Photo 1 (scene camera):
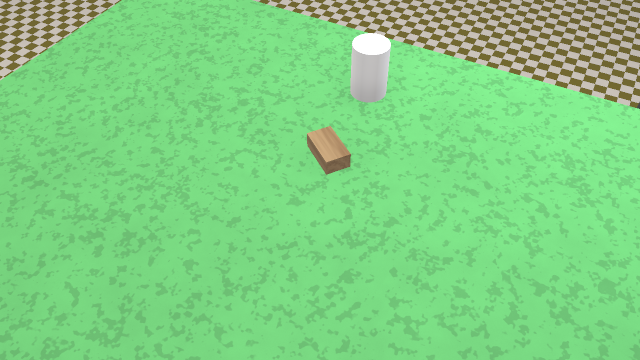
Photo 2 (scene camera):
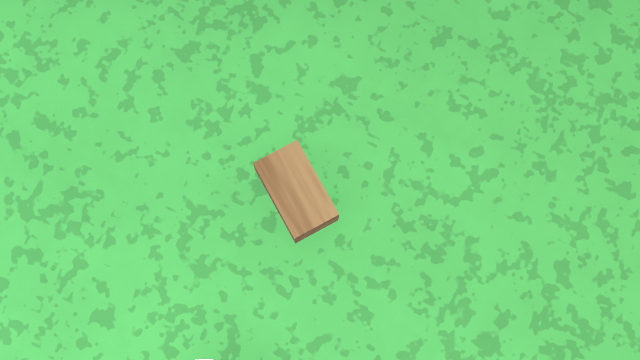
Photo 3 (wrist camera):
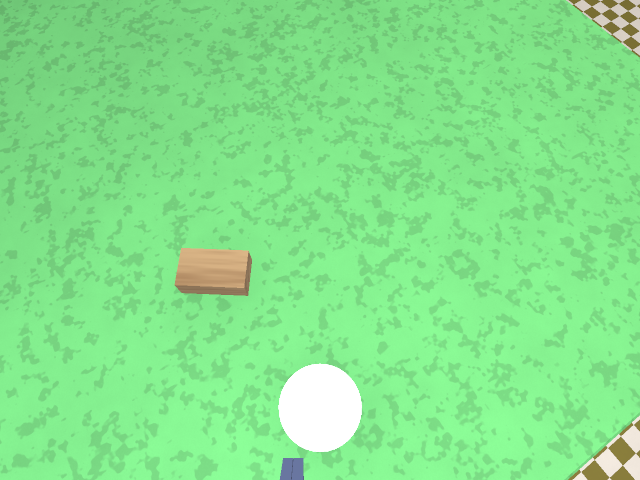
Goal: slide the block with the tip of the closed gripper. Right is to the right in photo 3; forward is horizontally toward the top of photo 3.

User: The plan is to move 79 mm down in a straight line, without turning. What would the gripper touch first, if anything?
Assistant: Nothing
